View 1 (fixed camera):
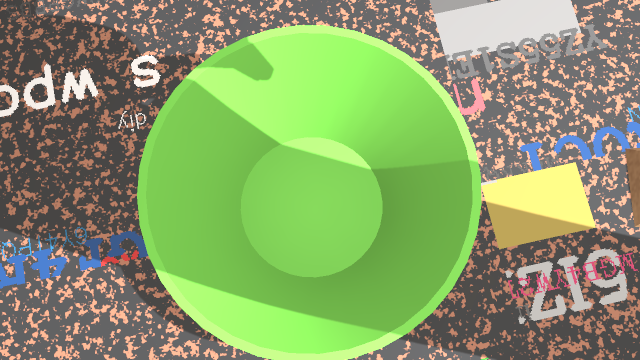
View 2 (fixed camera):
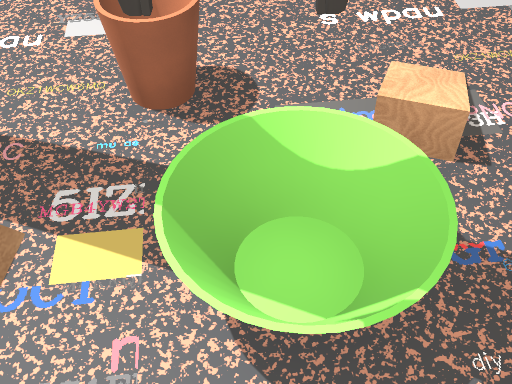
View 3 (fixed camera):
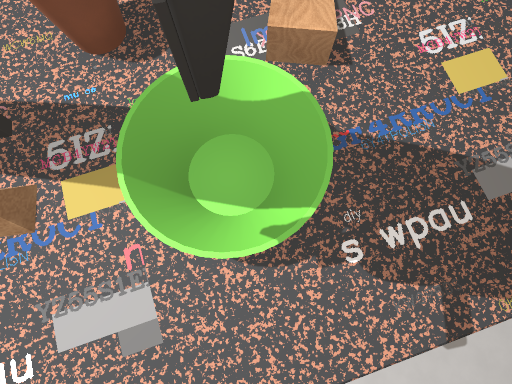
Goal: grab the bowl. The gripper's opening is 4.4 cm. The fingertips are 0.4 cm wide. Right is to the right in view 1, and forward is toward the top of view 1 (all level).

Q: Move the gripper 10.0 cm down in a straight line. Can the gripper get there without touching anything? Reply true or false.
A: true
